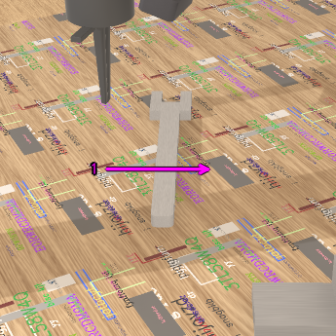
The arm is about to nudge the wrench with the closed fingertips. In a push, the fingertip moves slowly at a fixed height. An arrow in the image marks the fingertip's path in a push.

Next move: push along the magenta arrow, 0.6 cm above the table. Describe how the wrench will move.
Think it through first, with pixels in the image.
The push goes from (107, 169) to (207, 169).
In the image, it goes mostly right.
The center of mass is at (167, 145).
The push's line passes below the center of mass.
Pushing right, below the center of mass, turns it counterclockwise.
Answer: It slides, and turns counterclockwise by about 25° (seen from above).
